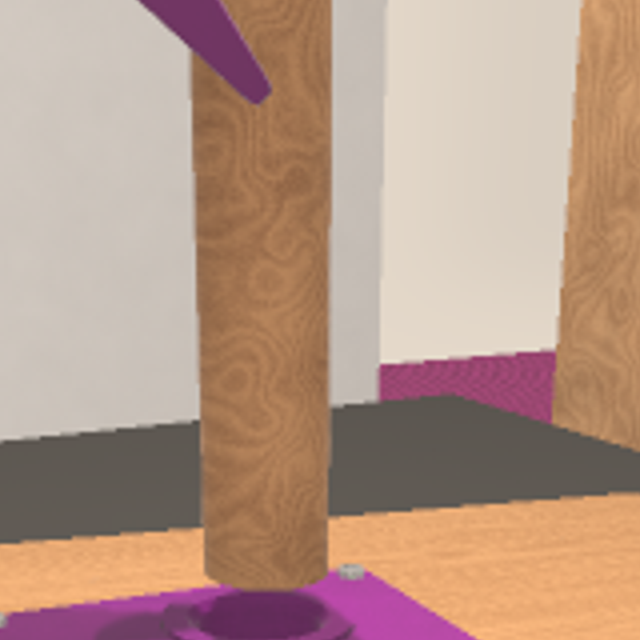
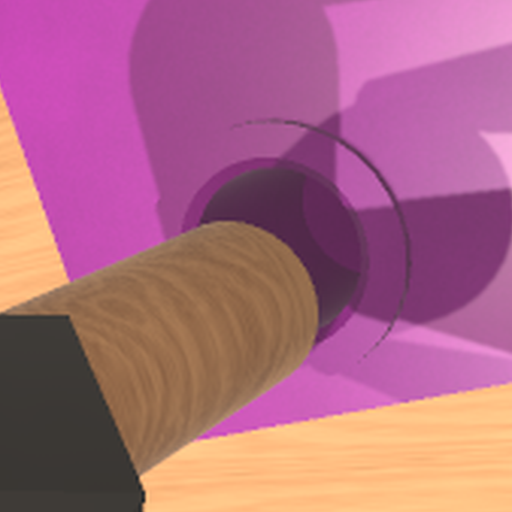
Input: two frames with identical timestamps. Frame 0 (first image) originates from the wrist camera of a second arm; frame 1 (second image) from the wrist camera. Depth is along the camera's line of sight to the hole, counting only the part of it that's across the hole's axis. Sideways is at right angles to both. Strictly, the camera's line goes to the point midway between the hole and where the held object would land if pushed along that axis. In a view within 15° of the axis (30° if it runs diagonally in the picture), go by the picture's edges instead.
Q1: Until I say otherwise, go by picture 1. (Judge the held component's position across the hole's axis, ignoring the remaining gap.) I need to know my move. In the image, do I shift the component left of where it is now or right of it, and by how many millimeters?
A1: Left of it, 1.9 mm

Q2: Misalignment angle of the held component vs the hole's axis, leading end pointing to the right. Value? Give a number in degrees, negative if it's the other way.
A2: 0

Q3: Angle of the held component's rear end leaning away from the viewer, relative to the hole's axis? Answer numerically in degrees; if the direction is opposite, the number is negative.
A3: 0

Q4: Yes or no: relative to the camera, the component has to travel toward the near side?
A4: Yes

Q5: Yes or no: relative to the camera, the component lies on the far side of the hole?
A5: Yes

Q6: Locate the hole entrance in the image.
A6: (258, 615)

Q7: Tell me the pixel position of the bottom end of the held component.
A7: (266, 570)

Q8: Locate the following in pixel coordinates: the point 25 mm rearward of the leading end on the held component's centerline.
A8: (265, 464)

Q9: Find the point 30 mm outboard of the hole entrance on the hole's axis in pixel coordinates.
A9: (257, 487)

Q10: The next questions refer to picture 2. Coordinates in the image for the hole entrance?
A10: (269, 255)

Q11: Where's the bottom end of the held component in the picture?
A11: (233, 306)

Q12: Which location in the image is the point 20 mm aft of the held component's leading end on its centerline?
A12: (172, 339)

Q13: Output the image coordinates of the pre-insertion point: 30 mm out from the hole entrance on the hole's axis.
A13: (180, 300)

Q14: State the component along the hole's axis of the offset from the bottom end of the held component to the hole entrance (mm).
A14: 8.6

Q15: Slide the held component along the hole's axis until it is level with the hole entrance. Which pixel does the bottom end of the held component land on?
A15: (256, 294)

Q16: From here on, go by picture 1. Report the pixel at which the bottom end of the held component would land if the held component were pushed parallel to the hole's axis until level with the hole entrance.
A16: (267, 605)

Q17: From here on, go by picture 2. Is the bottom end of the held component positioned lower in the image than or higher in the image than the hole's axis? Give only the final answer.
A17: Lower

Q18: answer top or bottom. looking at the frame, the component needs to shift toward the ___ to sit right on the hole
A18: top
